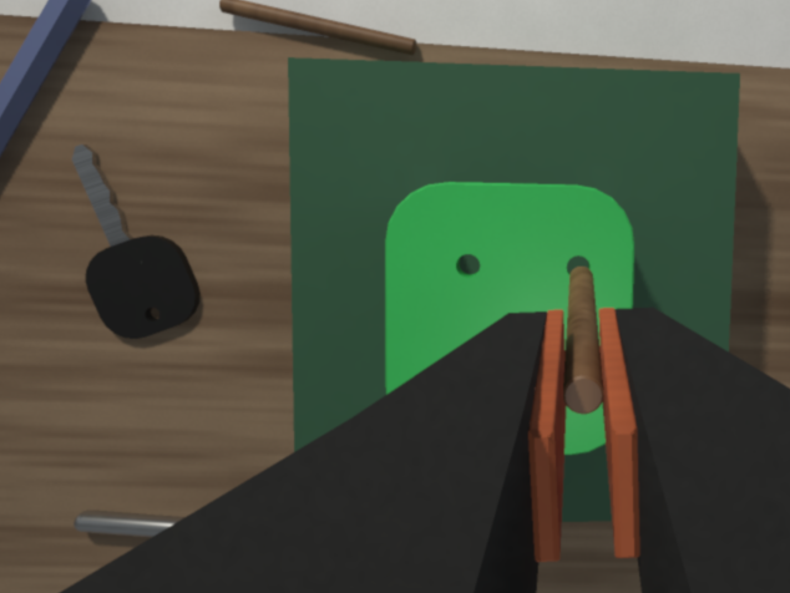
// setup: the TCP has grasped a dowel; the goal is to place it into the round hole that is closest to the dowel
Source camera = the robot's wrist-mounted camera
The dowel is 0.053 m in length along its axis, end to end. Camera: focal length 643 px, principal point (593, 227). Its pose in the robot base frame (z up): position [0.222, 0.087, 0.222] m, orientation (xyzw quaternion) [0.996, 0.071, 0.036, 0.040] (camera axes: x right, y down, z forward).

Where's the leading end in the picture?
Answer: (581, 277)
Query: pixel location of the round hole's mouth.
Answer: (578, 267)
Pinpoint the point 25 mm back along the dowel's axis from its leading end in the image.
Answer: (582, 318)
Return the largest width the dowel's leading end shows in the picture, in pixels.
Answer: 24
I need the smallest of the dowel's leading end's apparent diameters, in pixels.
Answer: 23
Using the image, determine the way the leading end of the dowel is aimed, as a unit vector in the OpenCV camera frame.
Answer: [-0.02, -0.17, 0.99]
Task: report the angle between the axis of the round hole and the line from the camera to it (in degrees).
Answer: 9
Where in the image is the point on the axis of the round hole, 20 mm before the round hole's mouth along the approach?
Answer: (582, 283)
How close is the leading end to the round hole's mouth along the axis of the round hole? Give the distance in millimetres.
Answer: Hard to tell when looking along the axis: roughly 5 to 20 mm. A look from the side would help.
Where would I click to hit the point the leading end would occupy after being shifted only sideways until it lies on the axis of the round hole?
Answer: (581, 278)
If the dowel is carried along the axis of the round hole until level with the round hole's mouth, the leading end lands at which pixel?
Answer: (578, 266)
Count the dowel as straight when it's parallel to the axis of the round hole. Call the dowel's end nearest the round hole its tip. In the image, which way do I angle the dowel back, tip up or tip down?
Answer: Tip down
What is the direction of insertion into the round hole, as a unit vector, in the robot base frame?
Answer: [0.00, 0.00, -1.00]
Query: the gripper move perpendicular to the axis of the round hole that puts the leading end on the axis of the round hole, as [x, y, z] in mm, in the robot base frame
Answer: [0.0, -0.1, 0.0]
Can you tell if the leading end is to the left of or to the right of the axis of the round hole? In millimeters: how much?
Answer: 0 mm
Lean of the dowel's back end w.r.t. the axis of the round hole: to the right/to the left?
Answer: left
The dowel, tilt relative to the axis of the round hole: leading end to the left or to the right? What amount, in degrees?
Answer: 2° right
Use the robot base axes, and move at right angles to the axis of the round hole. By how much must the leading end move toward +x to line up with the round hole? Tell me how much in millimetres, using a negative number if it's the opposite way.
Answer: 0
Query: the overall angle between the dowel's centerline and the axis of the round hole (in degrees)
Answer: 5
